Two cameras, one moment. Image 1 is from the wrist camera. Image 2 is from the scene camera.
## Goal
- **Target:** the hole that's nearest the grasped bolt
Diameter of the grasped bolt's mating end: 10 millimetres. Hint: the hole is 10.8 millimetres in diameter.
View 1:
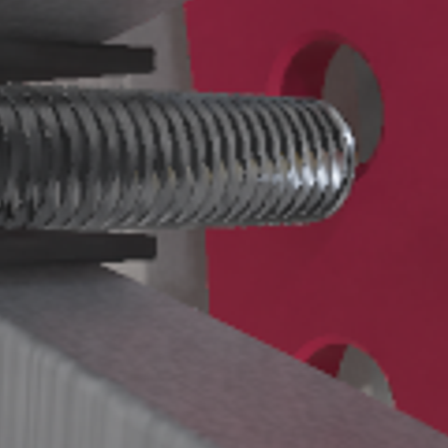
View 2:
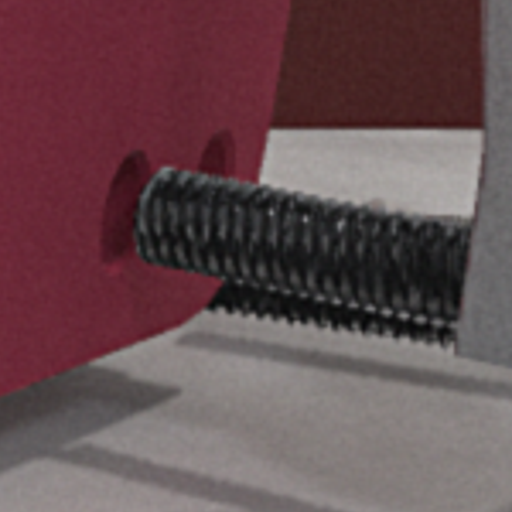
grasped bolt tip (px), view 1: [312, 160]
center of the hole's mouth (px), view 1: [323, 109]
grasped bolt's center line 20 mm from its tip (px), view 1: [145, 159]
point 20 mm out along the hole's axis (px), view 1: [160, 139]
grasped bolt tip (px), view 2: [154, 214]
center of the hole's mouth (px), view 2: [125, 212]
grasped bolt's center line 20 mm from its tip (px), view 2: [339, 251]
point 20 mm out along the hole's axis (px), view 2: [320, 248]
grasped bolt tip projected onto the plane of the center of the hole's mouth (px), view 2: [139, 212]
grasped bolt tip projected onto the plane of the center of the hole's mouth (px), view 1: [324, 158]

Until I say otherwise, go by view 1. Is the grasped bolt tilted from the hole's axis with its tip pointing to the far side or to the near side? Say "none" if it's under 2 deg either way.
none

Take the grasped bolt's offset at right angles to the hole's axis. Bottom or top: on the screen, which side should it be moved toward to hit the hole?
top

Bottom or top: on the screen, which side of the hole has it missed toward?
bottom

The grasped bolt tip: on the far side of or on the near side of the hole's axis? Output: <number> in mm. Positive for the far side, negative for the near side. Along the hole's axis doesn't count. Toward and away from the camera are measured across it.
0.9

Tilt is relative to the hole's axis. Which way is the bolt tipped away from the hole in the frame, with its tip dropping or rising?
dropping

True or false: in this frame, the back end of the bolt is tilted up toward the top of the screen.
True
